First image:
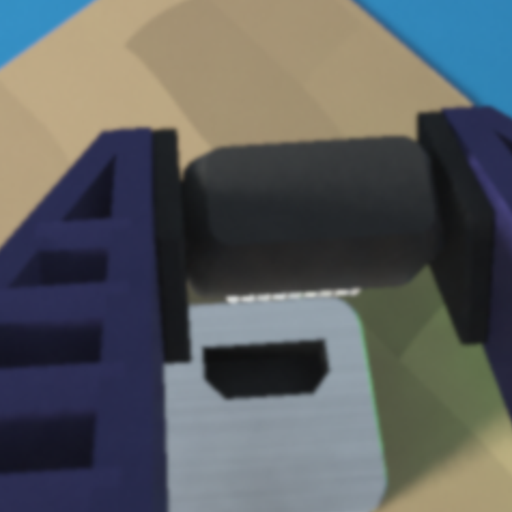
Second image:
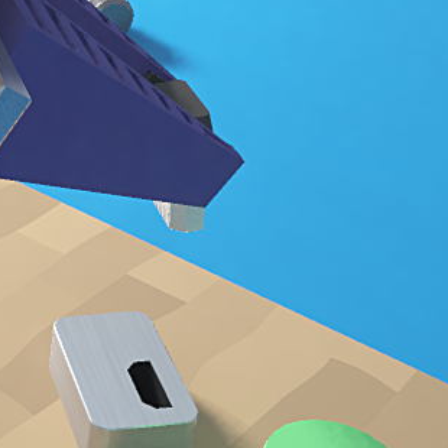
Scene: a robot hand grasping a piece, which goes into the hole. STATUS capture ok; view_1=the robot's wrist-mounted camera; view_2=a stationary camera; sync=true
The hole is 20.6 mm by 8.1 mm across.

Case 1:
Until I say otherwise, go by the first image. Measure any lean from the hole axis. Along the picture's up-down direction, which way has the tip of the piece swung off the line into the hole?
Upward
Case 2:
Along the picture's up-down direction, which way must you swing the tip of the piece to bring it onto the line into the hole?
Downward
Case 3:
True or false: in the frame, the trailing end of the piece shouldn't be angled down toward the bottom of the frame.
True
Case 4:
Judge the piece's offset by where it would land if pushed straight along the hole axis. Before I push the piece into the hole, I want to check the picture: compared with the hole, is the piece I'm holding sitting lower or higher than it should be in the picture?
lower
